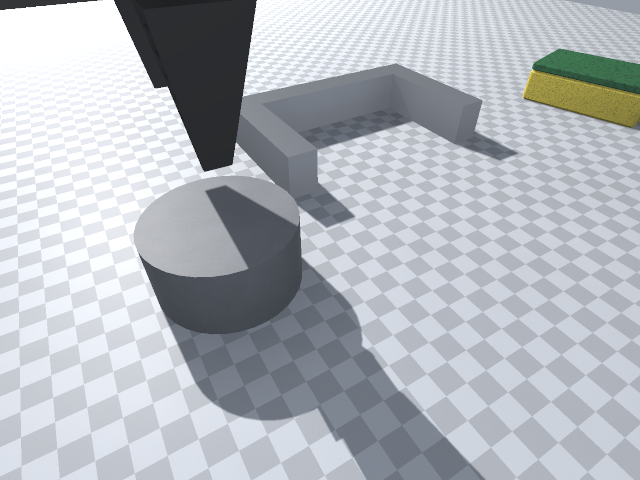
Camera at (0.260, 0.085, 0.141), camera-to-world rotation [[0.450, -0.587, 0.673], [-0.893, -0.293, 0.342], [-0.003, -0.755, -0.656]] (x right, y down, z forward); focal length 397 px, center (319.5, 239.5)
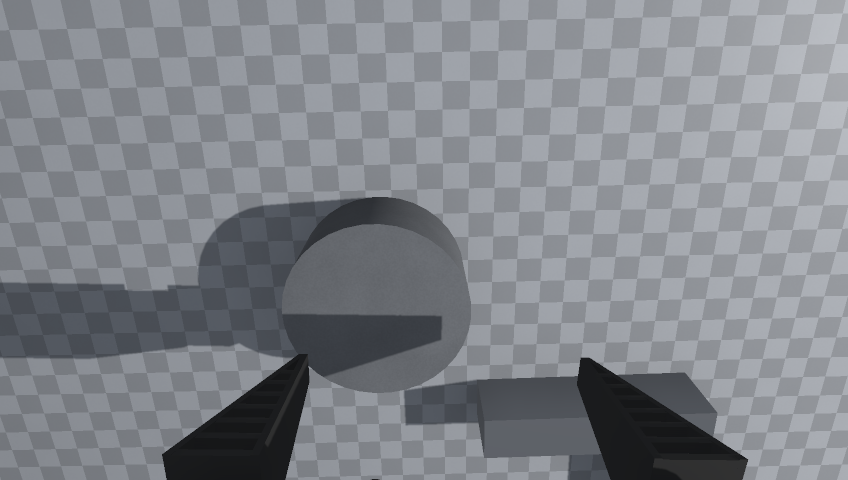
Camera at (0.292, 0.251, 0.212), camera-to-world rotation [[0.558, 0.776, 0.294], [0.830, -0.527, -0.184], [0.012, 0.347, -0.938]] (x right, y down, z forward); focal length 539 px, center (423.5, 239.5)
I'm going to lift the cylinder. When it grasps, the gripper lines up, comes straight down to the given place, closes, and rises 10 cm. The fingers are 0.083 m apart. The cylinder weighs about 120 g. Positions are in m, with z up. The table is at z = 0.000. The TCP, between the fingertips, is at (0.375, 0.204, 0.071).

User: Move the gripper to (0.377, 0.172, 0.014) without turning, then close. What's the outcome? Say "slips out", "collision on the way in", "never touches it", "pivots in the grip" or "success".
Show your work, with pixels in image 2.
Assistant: Open fingertips: (275, 332) and (474, 334)
Their height above the table: 0.014 m
Way in: clear.
The fingers overlap it by 0.020 m from their tips.
Width at the pads: 0.064 m
Once gripped, the pads press on it about 20° from head-on.
Weight: about 120 g
Center of mass: (379, 292), 0.020 m horizontally from the middle of where it's gripped
The pads can hold that.
Answer: success

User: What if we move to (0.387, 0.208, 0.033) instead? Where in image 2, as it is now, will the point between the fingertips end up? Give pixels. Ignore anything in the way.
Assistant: (464, 330)

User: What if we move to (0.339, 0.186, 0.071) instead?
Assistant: (325, 314)

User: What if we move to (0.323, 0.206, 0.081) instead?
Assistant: (344, 249)

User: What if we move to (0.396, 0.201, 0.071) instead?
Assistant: (470, 421)

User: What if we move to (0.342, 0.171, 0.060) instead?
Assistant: (299, 328)

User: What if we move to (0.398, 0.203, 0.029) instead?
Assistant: (467, 352)

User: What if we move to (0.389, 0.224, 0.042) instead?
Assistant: (509, 324)

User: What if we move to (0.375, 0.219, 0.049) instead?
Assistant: (477, 312)
